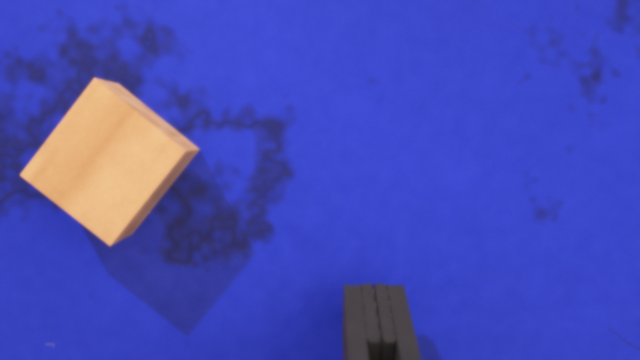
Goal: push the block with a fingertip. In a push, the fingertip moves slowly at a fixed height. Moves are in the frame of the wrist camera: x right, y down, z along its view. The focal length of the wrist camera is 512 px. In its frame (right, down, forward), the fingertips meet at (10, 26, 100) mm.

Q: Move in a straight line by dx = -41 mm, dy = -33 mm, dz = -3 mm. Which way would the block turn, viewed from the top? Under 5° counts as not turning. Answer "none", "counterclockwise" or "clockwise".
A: counterclockwise

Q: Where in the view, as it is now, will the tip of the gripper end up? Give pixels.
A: (156, 138)

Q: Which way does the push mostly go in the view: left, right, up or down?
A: left

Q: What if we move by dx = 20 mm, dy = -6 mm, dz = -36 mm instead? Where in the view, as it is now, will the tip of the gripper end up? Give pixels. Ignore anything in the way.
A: (561, 337)
